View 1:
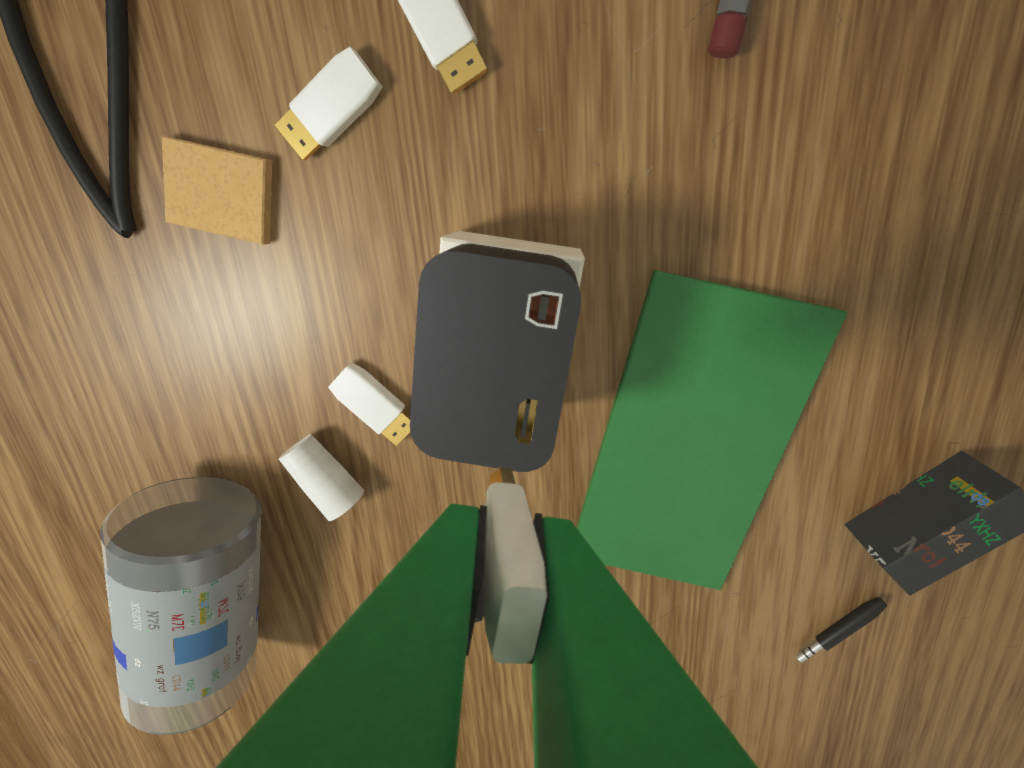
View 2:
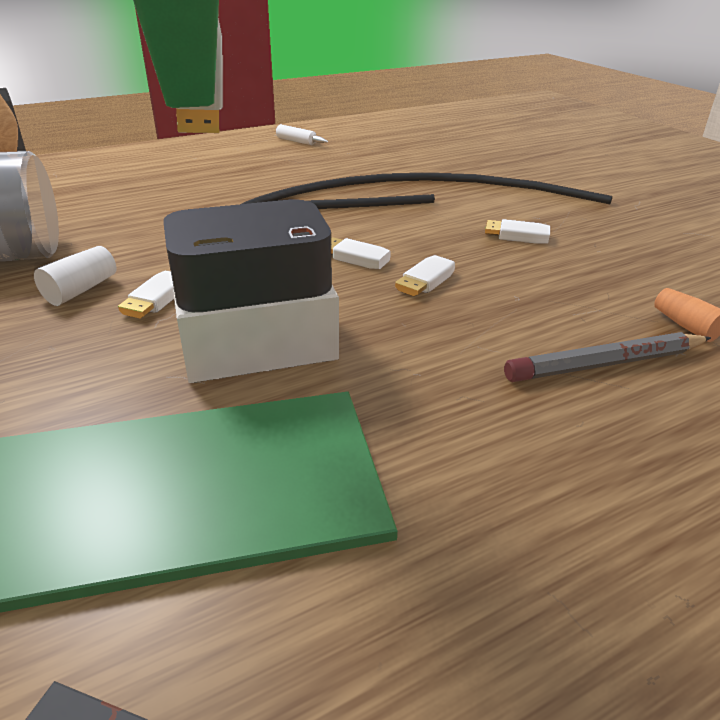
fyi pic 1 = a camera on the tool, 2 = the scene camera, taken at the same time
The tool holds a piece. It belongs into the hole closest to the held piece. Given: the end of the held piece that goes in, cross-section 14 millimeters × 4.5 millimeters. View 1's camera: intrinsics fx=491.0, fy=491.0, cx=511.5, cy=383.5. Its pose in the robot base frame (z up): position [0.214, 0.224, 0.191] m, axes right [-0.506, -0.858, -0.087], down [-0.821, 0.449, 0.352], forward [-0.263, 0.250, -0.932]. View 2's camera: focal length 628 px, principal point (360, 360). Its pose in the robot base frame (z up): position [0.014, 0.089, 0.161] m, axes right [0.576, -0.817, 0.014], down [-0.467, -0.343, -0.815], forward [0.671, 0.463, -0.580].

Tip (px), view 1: (496, 495)
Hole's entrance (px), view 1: (525, 421)
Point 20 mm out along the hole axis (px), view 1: (520, 453)
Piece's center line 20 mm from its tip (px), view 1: (506, 551)
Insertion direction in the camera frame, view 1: [0.09, -0.35, 0.93]
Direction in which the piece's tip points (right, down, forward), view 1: [-0.12, -0.30, 0.95]
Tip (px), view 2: (198, 130)
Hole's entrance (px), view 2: (213, 241)
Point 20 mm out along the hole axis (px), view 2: (206, 190)
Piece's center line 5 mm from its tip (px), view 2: (197, 116)
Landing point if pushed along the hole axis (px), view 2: (212, 237)
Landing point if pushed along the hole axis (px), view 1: (512, 419)
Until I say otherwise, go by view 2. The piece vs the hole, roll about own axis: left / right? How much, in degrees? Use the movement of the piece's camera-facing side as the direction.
1.8° left
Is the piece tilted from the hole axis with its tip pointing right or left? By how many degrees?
5.0° left
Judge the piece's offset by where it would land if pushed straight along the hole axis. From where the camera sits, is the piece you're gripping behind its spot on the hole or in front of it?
Behind
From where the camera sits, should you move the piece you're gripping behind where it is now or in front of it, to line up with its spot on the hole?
In front
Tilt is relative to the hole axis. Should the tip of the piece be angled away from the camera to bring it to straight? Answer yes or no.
no
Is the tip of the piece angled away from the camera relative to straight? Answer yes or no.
yes
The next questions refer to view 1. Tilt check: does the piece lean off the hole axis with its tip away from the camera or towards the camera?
Away
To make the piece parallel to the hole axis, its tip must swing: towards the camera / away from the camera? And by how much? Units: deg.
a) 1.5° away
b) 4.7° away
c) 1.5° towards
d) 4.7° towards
d
